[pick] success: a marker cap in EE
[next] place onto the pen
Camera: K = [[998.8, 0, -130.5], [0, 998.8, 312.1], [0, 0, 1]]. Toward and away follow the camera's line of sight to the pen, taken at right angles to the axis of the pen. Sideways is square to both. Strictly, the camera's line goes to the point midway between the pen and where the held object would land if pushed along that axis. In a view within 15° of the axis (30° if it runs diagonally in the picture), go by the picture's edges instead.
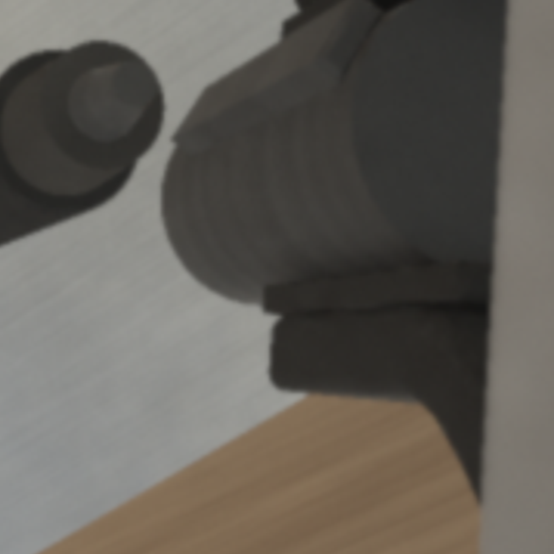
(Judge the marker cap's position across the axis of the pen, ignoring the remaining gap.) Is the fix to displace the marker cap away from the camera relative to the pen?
No
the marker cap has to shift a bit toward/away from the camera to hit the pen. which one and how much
toward, 6.5 mm
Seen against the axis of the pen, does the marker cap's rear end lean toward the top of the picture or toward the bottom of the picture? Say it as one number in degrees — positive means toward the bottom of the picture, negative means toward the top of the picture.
-1
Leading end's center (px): (256, 204)
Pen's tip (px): (135, 83)
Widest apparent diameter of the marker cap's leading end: 204 px
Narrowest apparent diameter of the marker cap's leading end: 190 px
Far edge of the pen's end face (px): (155, 75)
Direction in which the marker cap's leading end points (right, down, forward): [-0.12, 0.06, 0.99]
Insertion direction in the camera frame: [-0.15, 0.05, 0.99]
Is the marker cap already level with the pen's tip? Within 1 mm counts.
Yes
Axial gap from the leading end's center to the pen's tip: 0.4 mm
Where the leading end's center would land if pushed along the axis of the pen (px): (254, 204)
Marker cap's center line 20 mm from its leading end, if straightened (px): (390, 165)
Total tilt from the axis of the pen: 2°
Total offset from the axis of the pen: 17.1 mm
